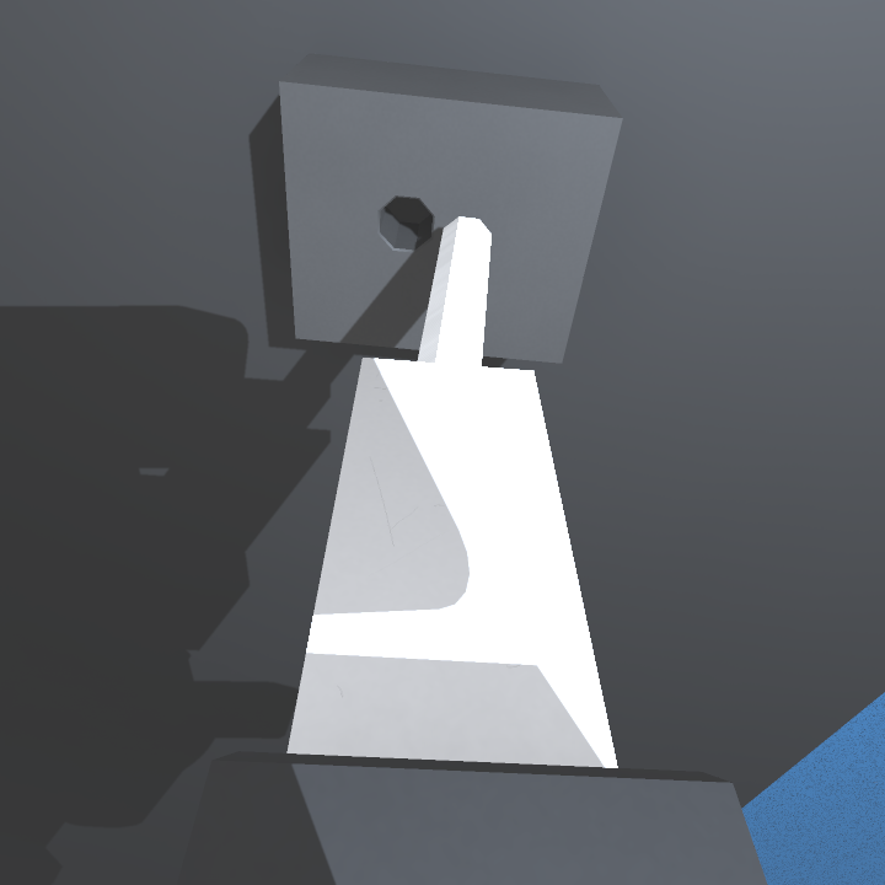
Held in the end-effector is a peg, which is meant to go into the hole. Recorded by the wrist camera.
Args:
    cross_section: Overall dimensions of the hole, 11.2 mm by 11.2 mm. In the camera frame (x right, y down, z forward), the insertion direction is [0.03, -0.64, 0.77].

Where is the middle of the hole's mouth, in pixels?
(405, 224)
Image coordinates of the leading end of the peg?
(466, 239)
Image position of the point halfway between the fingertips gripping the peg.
(442, 416)
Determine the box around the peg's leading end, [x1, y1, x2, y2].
[445, 218, 487, 258]
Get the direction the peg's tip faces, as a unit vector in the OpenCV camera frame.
[0.09, -0.69, 0.72]
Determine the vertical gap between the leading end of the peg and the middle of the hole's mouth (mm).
8 mm
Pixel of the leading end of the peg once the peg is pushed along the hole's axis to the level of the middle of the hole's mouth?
(466, 224)
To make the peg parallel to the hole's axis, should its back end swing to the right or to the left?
Right
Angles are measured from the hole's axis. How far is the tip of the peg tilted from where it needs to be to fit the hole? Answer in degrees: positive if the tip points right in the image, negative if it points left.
+3.0°
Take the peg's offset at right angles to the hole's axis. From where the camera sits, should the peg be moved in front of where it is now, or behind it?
behind
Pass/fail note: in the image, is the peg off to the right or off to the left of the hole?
Off to the right
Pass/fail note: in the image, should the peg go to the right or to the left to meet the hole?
To the left
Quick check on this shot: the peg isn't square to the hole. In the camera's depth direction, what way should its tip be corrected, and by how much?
Away from the camera, 4.1°
